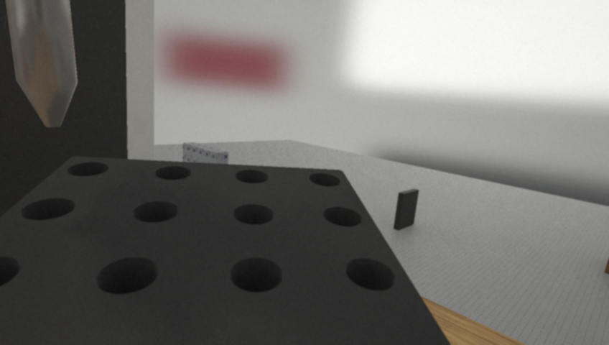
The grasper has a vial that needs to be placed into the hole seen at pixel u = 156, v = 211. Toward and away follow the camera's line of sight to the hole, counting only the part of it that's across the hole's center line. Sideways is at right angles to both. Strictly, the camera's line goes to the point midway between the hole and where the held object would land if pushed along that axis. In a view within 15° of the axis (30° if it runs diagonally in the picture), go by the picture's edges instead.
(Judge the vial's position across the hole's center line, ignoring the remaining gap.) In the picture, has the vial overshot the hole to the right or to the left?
It has overshot to the left.
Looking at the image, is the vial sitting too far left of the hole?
Yes
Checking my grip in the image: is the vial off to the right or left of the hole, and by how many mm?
Left, 37.5 mm
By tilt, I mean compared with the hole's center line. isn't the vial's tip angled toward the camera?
yes
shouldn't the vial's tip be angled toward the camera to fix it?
no
